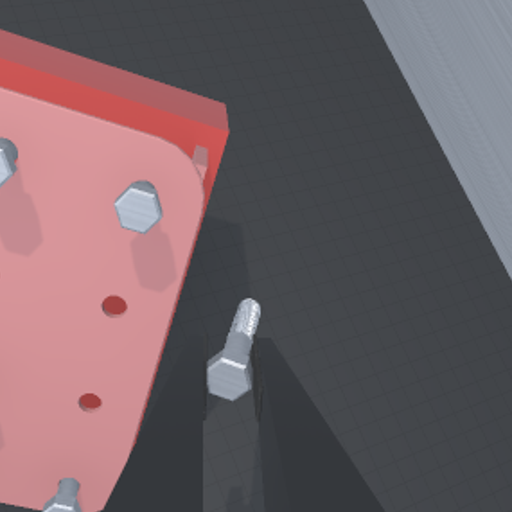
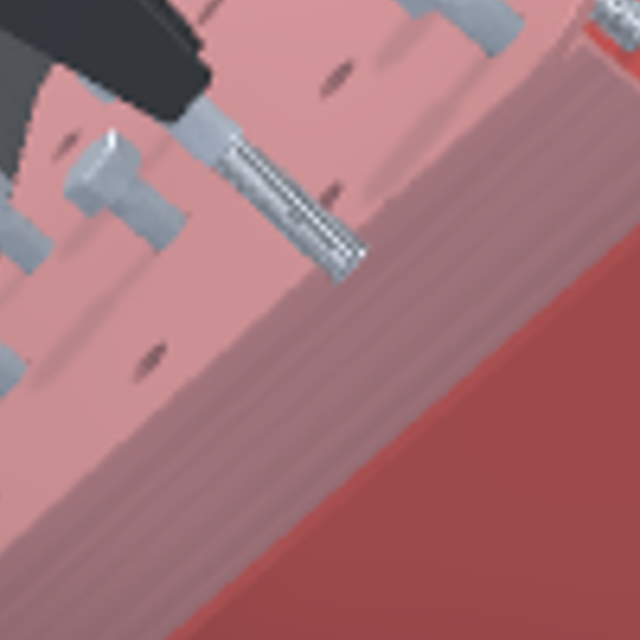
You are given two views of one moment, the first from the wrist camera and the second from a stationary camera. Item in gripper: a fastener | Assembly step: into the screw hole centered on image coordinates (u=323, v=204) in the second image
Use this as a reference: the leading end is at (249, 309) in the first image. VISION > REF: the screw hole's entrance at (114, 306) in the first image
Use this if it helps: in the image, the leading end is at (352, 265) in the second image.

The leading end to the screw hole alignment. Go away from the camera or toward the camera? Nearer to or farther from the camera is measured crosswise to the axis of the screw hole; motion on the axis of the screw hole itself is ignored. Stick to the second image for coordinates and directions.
Away
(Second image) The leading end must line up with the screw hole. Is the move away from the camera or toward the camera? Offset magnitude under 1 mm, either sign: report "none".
Away
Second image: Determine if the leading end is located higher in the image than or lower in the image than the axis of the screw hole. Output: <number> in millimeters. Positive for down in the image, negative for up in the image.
3.1
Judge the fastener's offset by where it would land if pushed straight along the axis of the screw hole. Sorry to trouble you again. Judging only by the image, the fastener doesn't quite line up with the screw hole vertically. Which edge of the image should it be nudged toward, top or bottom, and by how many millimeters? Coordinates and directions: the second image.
Top, 3.1 mm
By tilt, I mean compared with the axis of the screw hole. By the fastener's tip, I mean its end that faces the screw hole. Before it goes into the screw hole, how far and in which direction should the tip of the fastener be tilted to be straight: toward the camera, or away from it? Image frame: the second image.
11° away from the camera
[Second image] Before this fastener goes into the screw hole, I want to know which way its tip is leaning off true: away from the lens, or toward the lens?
Toward the lens
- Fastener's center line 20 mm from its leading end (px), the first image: (238, 345)
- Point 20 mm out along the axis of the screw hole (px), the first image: (104, 344)
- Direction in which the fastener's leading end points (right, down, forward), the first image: [0.14, -0.48, 0.87]
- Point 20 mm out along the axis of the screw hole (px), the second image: (195, 92)
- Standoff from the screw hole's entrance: 3.5 mm
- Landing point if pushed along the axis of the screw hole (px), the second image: (376, 286)
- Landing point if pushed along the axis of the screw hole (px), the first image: (248, 303)
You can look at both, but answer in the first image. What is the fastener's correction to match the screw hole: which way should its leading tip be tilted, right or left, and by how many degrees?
Left, 11 degrees
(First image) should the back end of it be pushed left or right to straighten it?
right
